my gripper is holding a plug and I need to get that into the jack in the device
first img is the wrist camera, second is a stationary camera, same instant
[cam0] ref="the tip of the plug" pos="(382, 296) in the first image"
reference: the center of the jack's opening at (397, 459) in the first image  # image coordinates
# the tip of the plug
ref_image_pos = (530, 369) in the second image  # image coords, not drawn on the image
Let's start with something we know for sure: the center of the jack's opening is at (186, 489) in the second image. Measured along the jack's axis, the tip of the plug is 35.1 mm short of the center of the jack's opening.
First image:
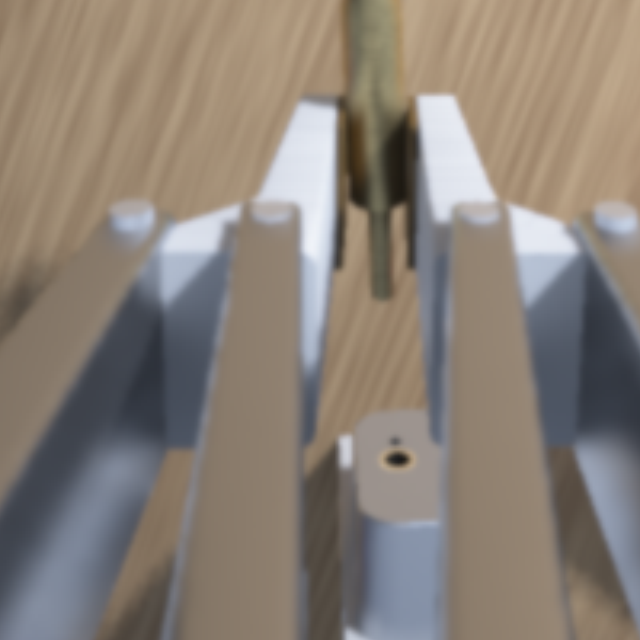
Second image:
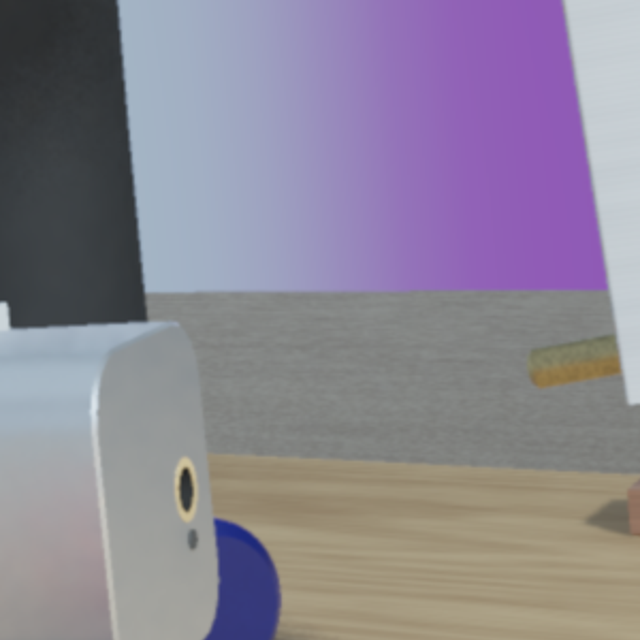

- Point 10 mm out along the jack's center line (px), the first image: (398, 406)
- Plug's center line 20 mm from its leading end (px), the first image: (378, 185)
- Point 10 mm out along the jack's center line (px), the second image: (280, 487)
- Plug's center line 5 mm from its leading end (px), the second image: (581, 360)
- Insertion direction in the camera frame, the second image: [-0.90, 0.05, 0.42]
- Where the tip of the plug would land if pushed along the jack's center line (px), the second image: (187, 384)
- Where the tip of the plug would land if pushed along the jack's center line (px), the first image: (380, 497)
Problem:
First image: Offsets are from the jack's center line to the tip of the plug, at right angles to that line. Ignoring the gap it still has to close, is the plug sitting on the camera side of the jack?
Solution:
Yes
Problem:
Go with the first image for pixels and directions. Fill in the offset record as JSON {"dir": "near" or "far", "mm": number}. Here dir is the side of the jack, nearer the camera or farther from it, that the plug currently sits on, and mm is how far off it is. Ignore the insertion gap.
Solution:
{"dir": "near", "mm": 10.5}
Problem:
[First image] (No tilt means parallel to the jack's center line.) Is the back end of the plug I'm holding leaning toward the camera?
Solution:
Yes.
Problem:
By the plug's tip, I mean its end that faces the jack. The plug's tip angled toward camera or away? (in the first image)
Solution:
away
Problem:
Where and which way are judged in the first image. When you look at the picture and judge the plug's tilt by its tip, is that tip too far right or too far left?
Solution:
The tip is too far right.
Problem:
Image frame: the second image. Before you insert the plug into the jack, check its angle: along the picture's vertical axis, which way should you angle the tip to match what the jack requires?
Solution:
Up
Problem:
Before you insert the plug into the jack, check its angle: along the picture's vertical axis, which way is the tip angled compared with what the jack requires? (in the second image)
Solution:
Down
